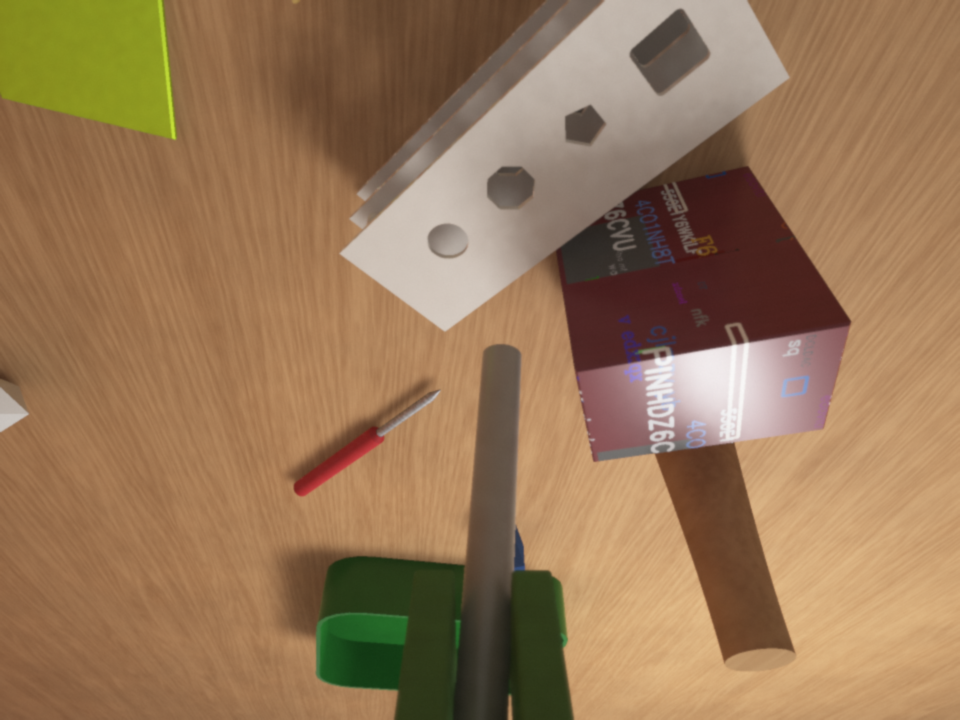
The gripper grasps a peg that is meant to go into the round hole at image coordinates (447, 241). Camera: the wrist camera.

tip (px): (501, 355)
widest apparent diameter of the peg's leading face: 39 px
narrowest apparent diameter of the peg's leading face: 22 px
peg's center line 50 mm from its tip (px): (487, 595)
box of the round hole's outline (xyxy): [427, 223, 468, 258]
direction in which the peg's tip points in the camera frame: [0.07, -0.82, 0.56]
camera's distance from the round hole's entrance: 15.7 cm
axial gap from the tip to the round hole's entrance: 39 mm
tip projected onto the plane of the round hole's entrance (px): (498, 252)
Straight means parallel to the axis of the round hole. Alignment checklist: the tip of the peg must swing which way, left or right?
left
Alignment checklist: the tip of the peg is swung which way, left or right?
right
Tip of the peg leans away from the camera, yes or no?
No
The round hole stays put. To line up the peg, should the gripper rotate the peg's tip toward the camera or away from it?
Rotate the tip 10° away from the camera.
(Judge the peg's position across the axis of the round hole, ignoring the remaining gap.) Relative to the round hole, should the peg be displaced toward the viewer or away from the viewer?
Toward the viewer
